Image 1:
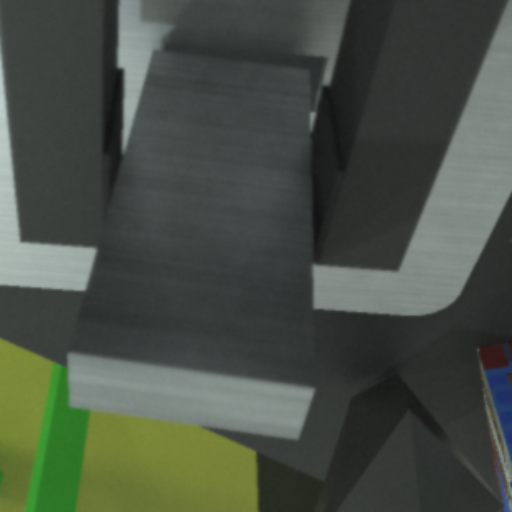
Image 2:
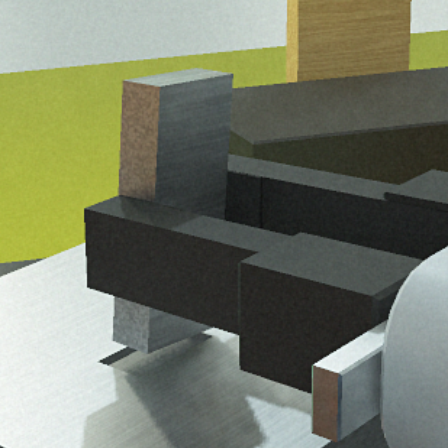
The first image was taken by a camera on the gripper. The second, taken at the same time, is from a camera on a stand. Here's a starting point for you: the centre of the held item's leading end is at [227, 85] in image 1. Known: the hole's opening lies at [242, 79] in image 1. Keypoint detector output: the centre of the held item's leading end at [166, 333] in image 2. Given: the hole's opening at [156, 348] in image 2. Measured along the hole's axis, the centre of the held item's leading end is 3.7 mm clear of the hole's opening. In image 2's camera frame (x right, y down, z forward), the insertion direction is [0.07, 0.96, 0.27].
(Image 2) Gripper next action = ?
Tilt the held item's back end 3.9° left and 2.8° to the near side, pivoting on its leading end. Move the held item 2.7 mm left and 1.9 mm to the near side. Then guide it straight in.
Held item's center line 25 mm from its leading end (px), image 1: [216, 167]
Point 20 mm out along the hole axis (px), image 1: [244, 143]
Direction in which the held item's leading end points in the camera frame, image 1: [0.11, -0.64, 0.76]
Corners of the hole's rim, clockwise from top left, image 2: [97, 361], [173, 323], [213, 336], [137, 376]
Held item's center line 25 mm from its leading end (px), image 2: [170, 244]
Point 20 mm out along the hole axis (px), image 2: [154, 279]
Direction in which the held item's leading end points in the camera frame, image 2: [0.00, 0.97, 0.24]
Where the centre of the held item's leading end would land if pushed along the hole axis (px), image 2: [166, 345]
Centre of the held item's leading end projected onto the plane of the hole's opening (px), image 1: [227, 74]

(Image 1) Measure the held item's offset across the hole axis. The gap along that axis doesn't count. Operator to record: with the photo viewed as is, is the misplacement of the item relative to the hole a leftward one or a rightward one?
Leftward
